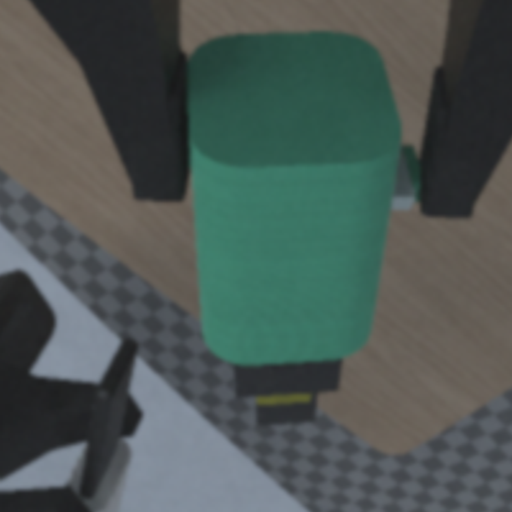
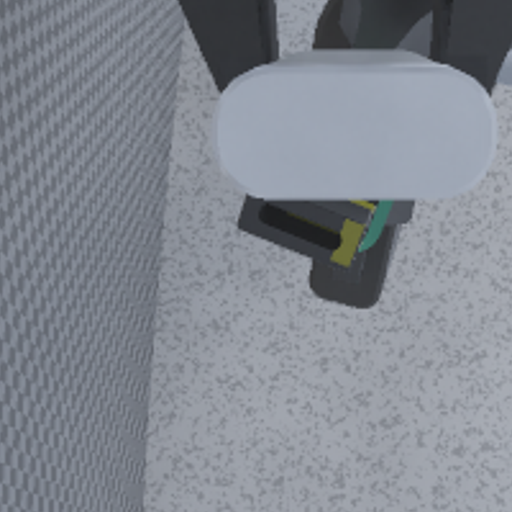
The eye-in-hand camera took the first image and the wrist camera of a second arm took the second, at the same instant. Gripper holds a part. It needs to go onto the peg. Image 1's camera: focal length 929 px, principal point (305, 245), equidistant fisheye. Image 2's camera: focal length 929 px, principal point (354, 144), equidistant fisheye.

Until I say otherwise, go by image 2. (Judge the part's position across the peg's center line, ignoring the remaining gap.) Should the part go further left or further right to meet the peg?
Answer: right
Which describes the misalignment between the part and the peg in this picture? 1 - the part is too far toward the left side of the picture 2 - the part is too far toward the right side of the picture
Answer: 1
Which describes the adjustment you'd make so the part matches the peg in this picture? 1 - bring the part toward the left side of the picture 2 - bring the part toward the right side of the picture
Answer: 2
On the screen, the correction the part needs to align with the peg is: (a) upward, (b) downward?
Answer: (a) upward
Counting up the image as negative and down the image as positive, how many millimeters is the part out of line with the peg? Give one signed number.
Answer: +31 mm
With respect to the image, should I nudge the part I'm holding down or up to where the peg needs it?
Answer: up
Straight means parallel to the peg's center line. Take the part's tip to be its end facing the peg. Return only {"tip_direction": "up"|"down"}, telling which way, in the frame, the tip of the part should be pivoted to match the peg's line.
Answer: {"tip_direction": "up"}
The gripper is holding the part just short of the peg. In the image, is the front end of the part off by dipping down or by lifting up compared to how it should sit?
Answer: down
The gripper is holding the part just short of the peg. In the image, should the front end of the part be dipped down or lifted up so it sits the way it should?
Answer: up
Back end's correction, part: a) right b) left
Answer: b
